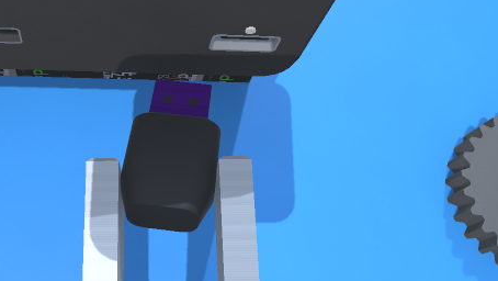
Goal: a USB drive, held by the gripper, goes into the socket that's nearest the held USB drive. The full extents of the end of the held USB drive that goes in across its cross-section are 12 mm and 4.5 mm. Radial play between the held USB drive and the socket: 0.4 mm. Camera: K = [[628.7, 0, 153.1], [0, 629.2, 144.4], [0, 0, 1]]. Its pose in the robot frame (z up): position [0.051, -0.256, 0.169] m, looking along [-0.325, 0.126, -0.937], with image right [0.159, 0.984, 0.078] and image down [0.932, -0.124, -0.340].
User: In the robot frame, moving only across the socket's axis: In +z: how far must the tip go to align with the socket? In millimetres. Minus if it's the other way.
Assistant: 11.5
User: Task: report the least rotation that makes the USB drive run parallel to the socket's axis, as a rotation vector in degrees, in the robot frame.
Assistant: [3, 19, 10]
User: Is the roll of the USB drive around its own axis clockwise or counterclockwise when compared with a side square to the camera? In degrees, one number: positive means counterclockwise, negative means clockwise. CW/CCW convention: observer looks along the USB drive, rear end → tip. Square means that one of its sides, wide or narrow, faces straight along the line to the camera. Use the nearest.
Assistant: 5
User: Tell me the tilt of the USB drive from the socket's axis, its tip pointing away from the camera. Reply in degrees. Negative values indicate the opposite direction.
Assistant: 21
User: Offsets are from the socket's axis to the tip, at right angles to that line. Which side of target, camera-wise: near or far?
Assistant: Far.
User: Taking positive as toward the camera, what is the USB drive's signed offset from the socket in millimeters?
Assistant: -9.2 mm
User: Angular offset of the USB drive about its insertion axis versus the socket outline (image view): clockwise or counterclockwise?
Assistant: counterclockwise
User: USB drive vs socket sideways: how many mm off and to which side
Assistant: 12.9 mm, left
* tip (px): (183, 88)
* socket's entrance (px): (244, 43)
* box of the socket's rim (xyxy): [210, 35, 279, 50]
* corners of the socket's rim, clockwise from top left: (215, 35), (279, 38), (272, 50), (210, 48)
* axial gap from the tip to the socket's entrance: 4.9 mm
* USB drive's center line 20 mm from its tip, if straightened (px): (185, 178)
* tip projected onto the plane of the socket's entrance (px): (182, 67)
